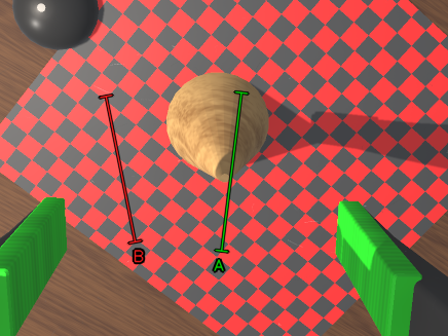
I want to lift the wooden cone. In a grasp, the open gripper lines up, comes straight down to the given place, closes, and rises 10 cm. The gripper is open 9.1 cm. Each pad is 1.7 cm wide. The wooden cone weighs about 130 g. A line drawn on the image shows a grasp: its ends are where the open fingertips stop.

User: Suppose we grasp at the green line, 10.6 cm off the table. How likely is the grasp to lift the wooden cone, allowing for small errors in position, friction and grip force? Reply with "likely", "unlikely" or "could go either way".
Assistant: likely
